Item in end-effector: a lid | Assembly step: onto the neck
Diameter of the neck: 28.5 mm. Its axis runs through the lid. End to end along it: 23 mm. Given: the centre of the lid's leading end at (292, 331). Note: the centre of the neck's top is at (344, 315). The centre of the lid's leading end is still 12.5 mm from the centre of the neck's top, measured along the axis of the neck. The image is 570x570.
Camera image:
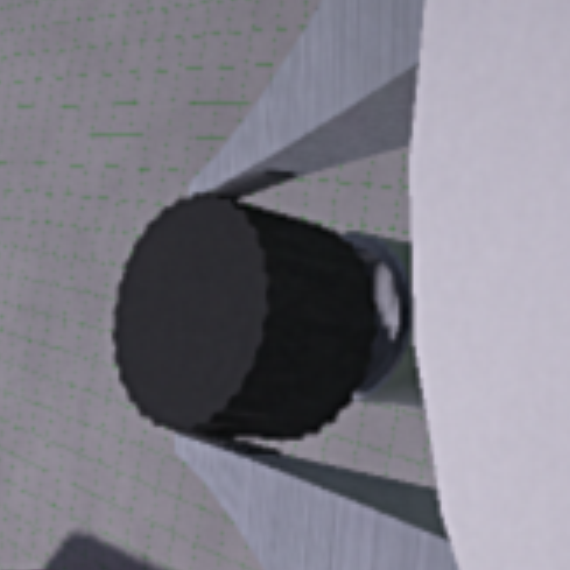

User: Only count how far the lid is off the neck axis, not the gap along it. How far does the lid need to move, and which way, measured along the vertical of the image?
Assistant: 3.5 mm toward the top

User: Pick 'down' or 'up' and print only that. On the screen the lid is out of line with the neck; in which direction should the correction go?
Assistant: up

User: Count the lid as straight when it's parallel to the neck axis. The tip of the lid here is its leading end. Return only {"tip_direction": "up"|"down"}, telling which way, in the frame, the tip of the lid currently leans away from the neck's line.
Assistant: {"tip_direction": "down"}

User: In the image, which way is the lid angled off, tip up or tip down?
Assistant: Tip down
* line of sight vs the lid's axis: 45°
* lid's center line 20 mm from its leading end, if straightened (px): (196, 321)
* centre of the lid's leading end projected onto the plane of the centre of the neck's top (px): (345, 337)
